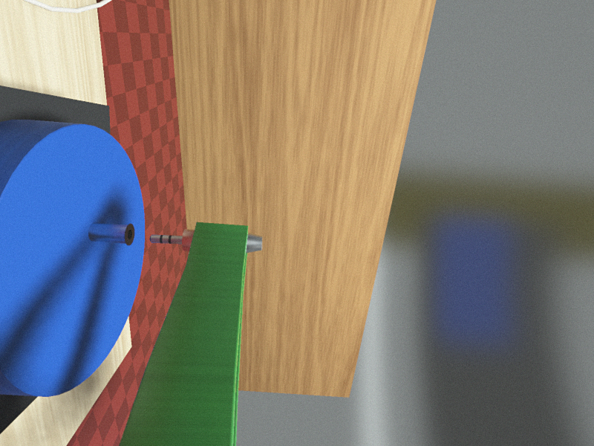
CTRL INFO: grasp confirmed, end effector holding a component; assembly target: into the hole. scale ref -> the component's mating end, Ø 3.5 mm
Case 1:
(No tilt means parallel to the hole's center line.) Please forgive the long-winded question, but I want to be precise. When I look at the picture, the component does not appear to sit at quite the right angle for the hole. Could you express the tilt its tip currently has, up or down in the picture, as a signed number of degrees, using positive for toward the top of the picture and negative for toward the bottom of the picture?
-2°
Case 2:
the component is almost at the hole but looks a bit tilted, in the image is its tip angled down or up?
its tip is angled down.
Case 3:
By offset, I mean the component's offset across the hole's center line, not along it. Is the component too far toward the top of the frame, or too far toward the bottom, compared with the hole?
Too far toward the bottom
